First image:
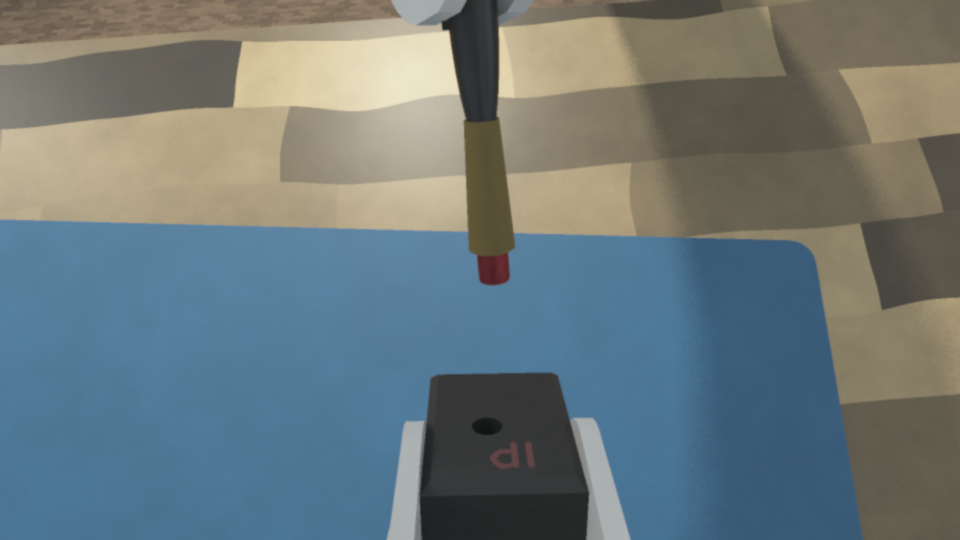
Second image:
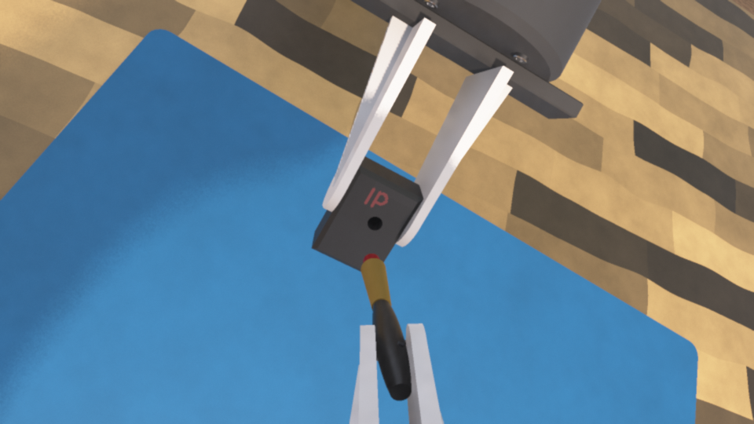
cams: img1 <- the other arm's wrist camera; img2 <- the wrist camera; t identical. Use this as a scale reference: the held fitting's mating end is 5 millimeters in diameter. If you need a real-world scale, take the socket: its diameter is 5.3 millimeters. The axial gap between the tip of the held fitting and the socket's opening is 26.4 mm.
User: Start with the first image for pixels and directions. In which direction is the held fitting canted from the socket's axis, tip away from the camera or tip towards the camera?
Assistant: Away

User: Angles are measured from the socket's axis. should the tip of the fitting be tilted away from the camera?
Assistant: no

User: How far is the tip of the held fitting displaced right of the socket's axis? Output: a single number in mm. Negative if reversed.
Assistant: +1.3

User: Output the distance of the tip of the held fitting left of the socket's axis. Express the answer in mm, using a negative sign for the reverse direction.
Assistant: -1.3

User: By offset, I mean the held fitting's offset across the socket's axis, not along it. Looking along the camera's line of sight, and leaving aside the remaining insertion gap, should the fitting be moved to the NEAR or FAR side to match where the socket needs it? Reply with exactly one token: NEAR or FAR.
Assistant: NEAR

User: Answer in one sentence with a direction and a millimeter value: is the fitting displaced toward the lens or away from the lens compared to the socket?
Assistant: It is displaced 1.3 mm away from the lens.

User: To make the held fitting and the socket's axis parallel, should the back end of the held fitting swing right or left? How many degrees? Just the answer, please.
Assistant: Right, 4°

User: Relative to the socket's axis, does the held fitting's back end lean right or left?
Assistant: Left
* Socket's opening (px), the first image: (487,426)
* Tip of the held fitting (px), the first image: (494,279)
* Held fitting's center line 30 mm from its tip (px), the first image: (478,85)
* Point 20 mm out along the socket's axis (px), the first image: (486,319)
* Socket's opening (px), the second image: (374,223)
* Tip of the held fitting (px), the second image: (371,260)
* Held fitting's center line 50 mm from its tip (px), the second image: (396,371)
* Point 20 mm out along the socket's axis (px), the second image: (376,249)
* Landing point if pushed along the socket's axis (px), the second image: (369,224)
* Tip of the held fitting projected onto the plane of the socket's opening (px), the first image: (494,421)
